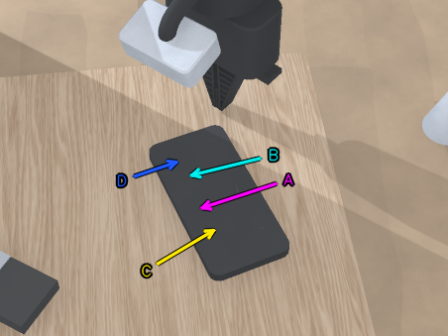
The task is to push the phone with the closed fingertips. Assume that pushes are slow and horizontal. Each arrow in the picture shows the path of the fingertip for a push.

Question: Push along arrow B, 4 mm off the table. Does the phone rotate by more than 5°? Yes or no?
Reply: Yes
